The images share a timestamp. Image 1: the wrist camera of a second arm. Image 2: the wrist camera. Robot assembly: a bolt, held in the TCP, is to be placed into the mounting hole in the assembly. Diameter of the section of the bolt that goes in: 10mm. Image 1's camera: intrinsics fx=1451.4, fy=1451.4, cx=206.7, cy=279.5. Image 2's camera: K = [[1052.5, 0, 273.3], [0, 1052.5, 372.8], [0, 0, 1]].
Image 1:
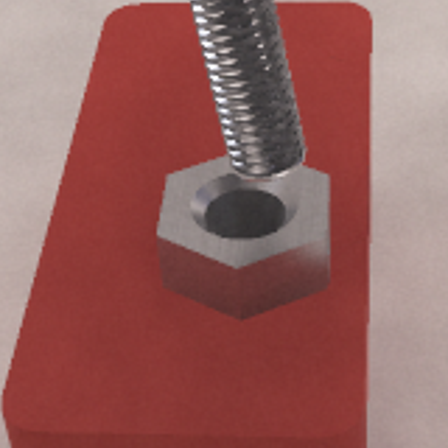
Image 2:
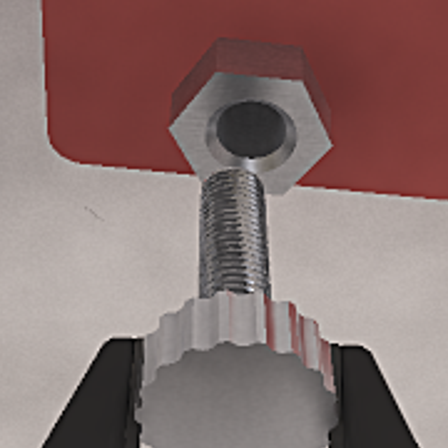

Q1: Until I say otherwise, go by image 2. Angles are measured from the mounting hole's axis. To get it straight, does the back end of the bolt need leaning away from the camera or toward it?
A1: Away from the camera
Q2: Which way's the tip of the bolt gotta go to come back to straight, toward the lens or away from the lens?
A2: Toward
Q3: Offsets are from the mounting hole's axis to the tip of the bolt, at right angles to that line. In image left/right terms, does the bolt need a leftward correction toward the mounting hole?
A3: No
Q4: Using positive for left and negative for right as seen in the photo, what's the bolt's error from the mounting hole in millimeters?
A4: +2.5 mm
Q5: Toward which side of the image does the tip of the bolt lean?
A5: Left
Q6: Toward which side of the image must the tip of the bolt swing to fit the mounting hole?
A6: Right
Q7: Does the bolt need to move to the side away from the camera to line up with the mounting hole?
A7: No
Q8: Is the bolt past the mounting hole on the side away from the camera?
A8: Yes
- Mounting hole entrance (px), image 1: (244, 204)
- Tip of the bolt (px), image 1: (268, 160)
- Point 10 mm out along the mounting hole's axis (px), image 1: (240, 143)
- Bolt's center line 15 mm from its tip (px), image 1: (245, 60)
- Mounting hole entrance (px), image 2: (251, 137)
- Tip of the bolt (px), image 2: (232, 193)
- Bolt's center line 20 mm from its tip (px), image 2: (234, 271)
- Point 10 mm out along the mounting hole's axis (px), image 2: (249, 179)
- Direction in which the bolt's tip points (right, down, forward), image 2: [-0.04, -0.67, 0.74]
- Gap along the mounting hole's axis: 9.0 mm
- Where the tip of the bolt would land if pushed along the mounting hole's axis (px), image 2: (234, 155)
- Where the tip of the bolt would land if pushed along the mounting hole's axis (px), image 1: (271, 215)
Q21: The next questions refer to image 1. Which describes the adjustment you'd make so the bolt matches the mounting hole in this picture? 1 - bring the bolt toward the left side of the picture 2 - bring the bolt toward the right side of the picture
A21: 1
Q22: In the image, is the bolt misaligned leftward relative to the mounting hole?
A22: No
